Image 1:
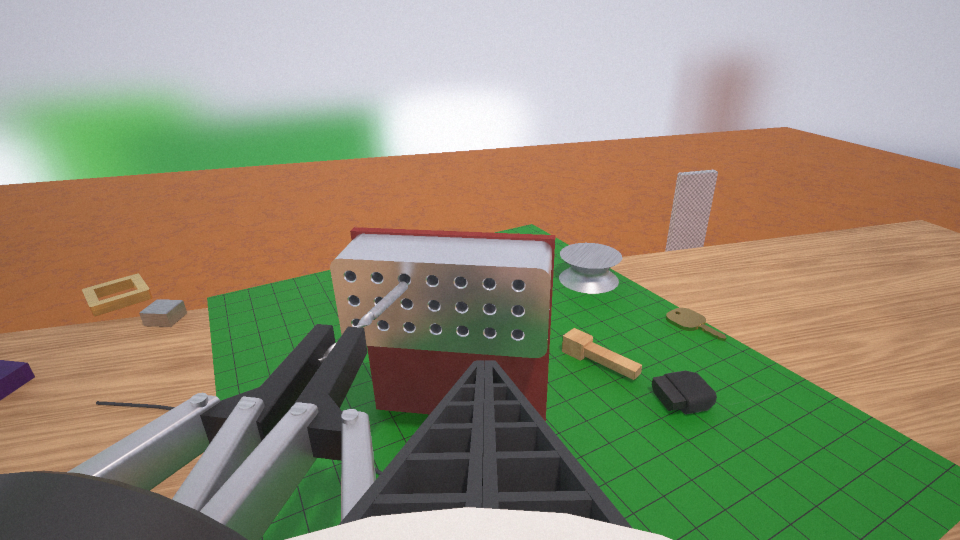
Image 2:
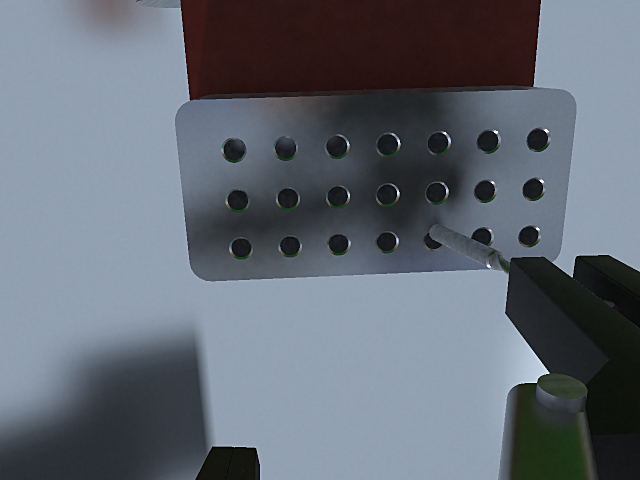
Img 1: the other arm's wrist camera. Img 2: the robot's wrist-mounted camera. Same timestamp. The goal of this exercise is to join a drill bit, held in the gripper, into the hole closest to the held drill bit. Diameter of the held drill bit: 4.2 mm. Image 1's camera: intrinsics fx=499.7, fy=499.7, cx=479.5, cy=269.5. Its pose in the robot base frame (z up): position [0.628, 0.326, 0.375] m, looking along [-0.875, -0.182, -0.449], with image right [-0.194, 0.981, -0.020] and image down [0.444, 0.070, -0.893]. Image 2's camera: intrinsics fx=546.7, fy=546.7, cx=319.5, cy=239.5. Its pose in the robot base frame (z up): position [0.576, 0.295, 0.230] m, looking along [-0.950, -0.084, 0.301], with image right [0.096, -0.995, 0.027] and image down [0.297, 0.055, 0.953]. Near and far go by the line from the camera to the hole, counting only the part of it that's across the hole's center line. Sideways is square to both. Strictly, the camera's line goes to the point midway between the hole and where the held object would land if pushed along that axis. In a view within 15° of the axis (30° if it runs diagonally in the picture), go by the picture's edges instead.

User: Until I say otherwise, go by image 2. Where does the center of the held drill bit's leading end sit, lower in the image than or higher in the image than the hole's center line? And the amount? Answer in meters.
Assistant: higher, 0.003 m

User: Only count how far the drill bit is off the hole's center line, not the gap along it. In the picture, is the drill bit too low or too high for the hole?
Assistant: It's too high in the picture.

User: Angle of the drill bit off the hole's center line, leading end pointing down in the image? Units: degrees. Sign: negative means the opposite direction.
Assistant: 2

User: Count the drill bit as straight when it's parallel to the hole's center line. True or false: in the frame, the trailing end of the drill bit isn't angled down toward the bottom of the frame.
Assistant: True

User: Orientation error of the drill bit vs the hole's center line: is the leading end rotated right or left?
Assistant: left

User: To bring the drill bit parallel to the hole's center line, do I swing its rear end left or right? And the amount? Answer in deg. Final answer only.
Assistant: left, 14°
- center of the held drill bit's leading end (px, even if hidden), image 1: [404, 285]
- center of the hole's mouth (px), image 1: [404, 279]
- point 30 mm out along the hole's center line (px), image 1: [382, 315]
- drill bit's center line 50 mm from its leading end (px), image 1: [333, 351]
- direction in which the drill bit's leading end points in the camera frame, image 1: [0.39, -0.45, 0.80]
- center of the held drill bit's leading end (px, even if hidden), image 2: [435, 231]
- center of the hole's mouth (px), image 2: [434, 240]
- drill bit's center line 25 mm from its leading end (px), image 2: [492, 259]
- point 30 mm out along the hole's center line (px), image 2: [471, 283]
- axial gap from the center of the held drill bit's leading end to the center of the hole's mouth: 0.001 m
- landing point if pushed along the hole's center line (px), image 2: [435, 231]
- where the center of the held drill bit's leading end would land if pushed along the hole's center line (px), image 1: [404, 284]

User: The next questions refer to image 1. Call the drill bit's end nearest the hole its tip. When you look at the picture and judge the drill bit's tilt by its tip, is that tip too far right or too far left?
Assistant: The tip is too far right.

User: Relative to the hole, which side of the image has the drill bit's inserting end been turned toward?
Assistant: Right

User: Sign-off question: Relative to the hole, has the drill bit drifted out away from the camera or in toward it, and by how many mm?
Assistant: Out away from the camera, 2 mm

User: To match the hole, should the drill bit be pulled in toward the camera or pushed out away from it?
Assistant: Pulled in
